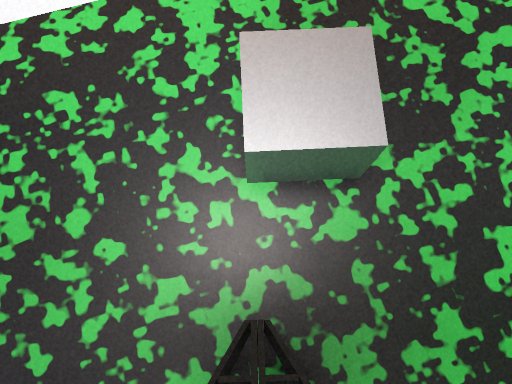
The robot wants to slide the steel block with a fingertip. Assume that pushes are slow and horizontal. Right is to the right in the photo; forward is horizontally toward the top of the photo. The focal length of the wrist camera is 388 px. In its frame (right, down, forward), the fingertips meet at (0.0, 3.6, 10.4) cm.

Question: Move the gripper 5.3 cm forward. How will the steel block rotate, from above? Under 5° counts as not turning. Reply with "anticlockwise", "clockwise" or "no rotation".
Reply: clockwise
